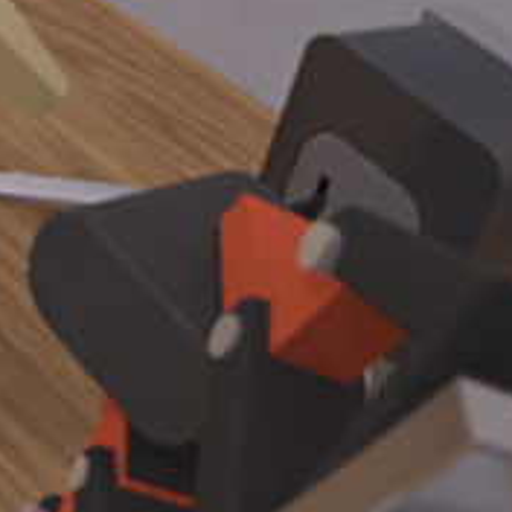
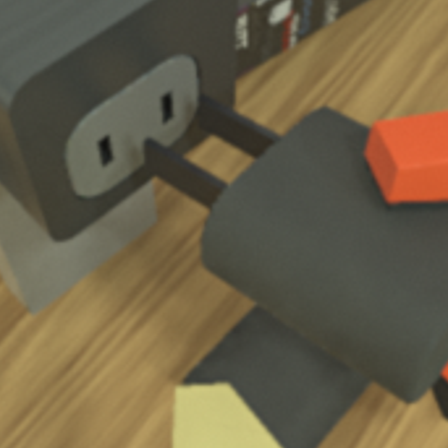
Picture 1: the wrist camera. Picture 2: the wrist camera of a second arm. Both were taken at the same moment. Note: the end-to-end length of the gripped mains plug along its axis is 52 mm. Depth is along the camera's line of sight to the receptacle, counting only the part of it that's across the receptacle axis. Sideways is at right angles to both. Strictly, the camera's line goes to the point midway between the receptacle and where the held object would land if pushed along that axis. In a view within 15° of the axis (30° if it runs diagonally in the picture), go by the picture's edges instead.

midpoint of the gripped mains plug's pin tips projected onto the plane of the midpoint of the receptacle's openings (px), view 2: [155, 115]
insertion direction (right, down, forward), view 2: [-0.66, -0.60, 0.46]
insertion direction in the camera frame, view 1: [0.74, -0.09, 0.66]
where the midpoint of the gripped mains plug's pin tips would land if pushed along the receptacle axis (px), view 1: [363, 231]
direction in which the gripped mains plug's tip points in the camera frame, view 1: [0.62, -0.05, 0.79]
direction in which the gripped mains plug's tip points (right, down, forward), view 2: [-0.75, -0.44, 0.50]

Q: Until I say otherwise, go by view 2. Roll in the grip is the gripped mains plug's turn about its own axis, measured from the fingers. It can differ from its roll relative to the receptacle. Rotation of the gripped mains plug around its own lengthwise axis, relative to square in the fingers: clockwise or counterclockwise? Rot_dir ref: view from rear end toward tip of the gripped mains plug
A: counterclockwise
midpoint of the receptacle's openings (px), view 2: [136, 129]
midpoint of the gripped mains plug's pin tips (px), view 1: [346, 237]

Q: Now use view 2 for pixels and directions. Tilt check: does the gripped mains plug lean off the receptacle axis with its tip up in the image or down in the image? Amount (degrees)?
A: down, 10 degrees
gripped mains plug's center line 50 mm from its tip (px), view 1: [125, 325]

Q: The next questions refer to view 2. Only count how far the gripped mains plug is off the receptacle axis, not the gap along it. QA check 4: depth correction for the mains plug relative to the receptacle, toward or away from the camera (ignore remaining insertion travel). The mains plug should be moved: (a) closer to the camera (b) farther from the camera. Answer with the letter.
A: a

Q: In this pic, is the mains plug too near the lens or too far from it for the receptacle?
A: Too far
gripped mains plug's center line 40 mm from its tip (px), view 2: [394, 258]
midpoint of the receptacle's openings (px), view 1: [346, 217]
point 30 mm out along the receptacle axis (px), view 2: [271, 251]

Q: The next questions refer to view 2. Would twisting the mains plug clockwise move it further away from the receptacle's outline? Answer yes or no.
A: Yes
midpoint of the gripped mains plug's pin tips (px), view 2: [172, 130]
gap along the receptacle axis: 4 mm

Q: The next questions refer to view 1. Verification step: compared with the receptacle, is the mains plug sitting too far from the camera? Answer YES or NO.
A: NO

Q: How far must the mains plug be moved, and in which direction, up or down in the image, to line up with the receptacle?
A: 3 mm up
